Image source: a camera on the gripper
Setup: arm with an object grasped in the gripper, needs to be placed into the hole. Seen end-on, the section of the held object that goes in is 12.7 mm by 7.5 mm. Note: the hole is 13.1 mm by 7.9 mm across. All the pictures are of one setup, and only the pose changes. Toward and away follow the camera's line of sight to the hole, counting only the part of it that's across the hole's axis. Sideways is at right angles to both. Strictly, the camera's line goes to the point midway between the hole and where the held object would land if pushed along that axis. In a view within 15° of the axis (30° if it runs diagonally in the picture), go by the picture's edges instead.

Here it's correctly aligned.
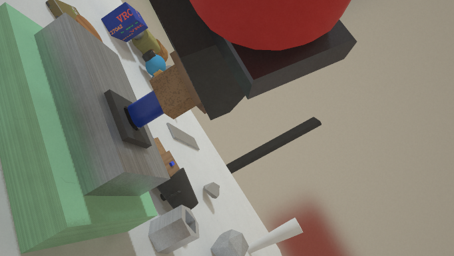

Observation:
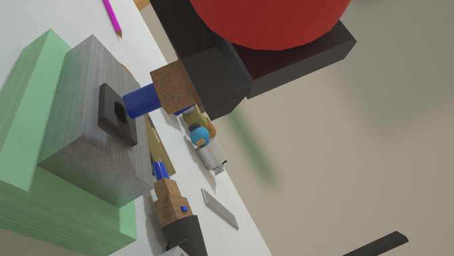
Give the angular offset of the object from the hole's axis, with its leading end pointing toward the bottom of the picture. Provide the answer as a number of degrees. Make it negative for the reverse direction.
-9
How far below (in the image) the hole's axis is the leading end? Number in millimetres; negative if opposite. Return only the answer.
-0.3
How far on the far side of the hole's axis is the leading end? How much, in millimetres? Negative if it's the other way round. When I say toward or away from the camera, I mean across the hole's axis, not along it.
+1.5
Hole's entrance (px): (121, 112)
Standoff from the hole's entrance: 3.5 mm

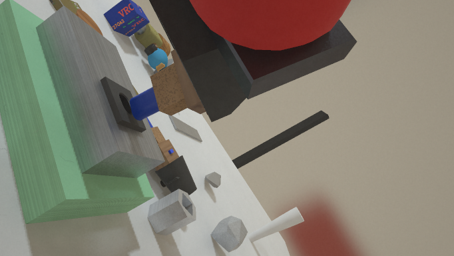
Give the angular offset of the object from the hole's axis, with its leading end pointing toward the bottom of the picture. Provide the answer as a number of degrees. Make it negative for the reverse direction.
-4
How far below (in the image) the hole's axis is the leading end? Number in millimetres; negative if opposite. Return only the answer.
+4.8
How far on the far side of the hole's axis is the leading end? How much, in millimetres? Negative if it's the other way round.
-3.2
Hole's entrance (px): (126, 104)
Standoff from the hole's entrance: 3.3 mm

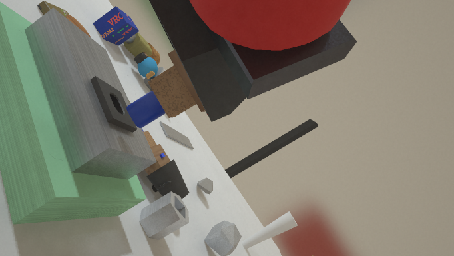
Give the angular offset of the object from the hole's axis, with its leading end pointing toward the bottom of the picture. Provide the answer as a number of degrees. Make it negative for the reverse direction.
-2
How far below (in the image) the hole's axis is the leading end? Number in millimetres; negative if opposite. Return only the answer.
+10.1
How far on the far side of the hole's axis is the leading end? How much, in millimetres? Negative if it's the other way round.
-11.2
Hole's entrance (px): (117, 103)
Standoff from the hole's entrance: 6.6 mm

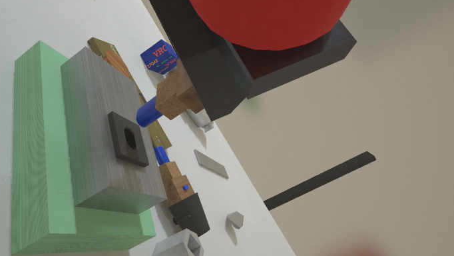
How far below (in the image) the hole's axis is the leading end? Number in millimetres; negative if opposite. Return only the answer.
-5.8
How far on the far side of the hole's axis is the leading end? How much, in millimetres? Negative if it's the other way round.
+3.6
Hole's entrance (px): (131, 138)
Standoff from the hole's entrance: 9.9 mm
